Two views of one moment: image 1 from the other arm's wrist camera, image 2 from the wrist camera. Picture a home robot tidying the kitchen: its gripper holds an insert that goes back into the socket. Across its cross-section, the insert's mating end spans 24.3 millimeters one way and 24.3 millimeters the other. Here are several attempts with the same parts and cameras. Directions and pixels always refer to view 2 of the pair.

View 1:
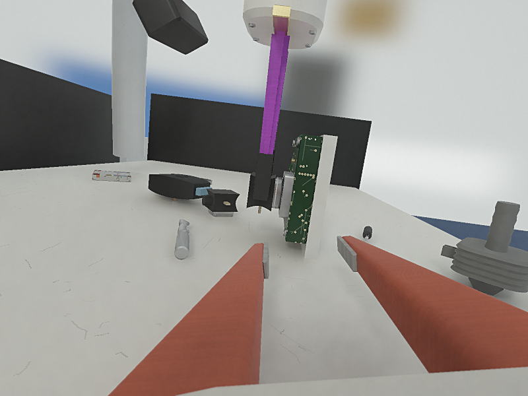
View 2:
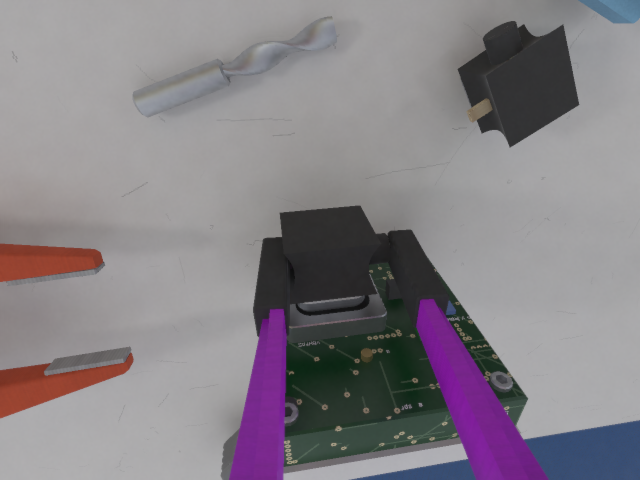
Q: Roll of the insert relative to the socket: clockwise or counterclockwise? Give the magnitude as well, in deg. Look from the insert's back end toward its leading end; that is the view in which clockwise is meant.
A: 0 degrees
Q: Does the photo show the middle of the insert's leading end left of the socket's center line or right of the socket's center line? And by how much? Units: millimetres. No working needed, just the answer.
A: Left, 0.7 mm
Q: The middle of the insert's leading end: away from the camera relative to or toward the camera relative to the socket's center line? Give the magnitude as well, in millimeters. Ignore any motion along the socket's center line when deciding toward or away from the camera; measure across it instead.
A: 0.0 mm

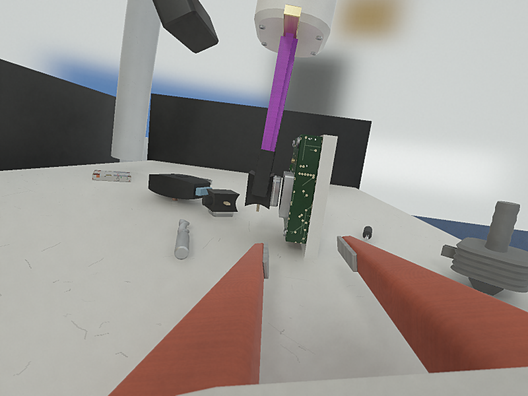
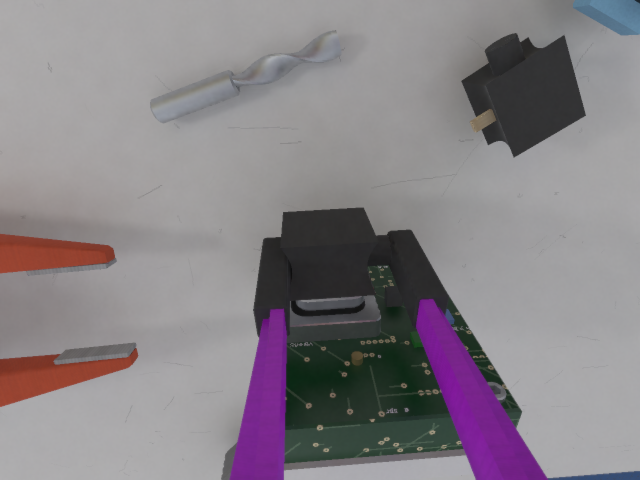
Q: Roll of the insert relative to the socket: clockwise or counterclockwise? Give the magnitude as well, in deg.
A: 0 degrees
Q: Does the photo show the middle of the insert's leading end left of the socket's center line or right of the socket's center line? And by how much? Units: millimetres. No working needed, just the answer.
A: Right, 0.7 mm
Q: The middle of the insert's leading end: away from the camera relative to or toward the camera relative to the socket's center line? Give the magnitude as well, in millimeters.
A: Toward, 1.0 mm

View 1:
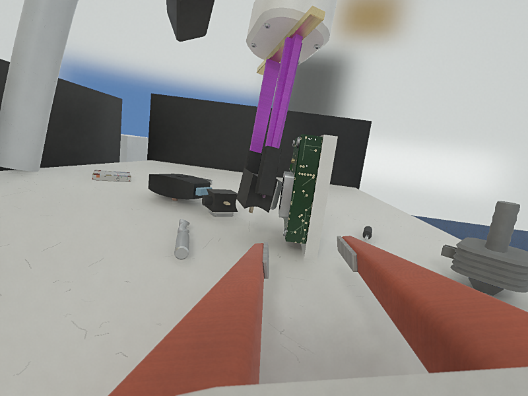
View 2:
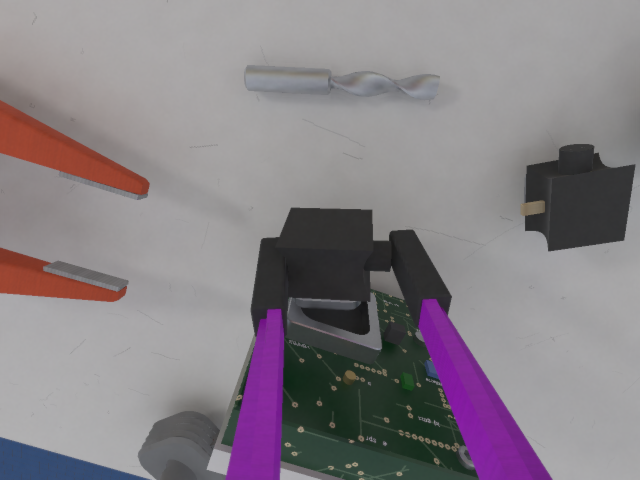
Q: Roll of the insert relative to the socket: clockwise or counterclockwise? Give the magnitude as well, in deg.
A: Clockwise, 1 degree
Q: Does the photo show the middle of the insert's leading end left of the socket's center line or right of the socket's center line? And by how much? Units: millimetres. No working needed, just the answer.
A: Left, 5.1 mm

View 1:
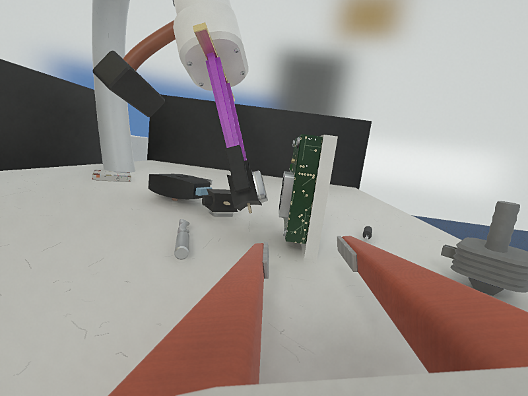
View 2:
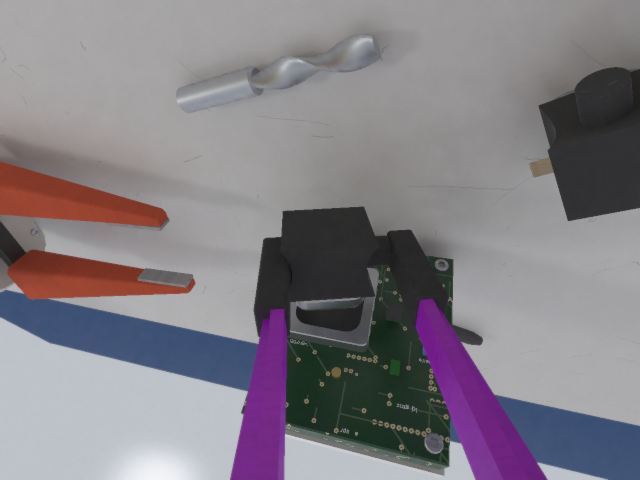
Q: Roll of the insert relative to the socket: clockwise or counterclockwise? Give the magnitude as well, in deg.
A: Counterclockwise, 18 degrees
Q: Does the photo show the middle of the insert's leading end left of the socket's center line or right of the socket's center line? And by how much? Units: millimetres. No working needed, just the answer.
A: Left, 1.1 mm
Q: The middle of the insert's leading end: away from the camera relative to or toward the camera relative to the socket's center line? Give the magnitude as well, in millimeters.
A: Toward, 3.7 mm
